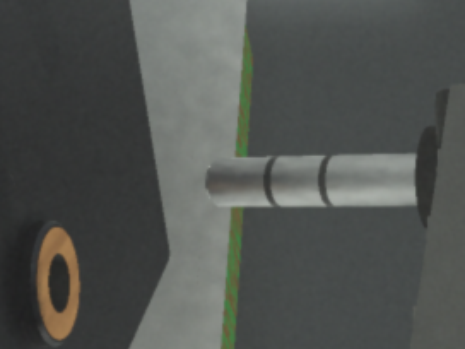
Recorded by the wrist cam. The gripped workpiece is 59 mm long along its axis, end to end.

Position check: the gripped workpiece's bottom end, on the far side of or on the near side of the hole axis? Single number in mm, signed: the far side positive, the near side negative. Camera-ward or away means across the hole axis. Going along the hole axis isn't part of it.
18.1
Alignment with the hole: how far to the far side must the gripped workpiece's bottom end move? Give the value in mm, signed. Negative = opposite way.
-18.1
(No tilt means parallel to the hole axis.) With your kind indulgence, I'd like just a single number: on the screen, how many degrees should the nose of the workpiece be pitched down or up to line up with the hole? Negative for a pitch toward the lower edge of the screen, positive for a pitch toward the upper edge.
-3°
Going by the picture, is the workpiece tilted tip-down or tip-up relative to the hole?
tip-up
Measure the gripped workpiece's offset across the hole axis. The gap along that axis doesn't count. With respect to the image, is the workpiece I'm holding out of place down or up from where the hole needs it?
up
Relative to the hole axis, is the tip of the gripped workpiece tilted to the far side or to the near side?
Far side
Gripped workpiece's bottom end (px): [213, 182]
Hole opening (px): [59, 283]
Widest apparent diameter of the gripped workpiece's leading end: 34 px
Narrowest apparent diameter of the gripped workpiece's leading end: 18 px
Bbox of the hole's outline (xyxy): [47, 253, 69, 313]
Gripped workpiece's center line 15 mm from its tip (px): [317, 181]
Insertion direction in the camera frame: [-1.00, 0.05, 0.00]
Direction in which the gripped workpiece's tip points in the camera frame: [-0.94, 0.00, 0.34]
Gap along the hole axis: 14.2 mm
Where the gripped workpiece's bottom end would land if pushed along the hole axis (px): [105, 187]
